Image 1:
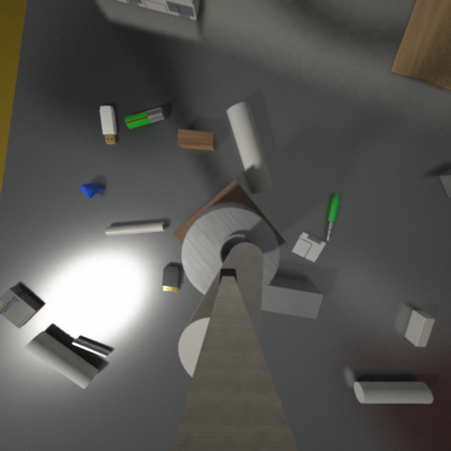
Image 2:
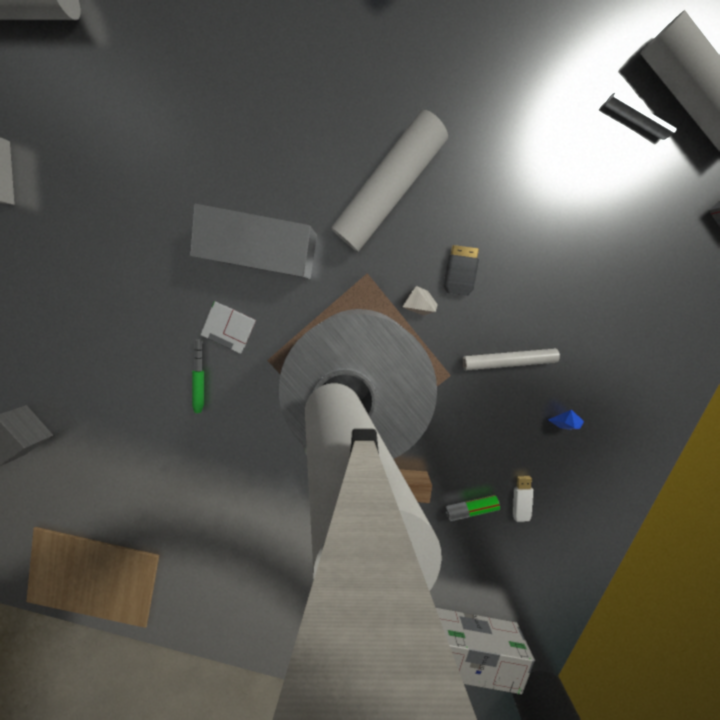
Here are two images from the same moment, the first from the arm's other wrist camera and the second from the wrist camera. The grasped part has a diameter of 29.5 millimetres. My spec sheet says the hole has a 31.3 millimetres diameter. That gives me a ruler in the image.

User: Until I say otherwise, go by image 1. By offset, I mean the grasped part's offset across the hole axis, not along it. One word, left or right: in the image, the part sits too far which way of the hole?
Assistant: right
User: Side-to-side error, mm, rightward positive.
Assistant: 5.2 mm
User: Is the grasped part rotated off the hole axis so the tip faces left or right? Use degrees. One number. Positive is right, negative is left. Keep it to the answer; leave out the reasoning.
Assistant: 10
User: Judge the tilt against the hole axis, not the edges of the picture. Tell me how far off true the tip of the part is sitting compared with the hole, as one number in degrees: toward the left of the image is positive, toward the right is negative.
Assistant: -10°
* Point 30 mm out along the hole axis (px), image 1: (240, 266)
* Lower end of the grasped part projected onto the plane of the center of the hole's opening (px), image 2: (335, 402)
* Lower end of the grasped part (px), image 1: (246, 259)
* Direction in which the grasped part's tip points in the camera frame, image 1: [0.17, -0.19, 0.97]
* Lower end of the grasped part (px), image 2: (333, 410)
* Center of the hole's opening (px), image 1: (238, 254)
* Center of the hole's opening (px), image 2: (344, 402)
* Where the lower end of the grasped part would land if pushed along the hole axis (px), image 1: (244, 254)
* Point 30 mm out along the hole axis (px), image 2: (341, 420)
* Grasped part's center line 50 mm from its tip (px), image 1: (238, 284)
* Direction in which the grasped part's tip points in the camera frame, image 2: [-0.17, -0.21, 0.96]
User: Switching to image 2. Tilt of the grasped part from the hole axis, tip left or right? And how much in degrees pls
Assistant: Left, 10°
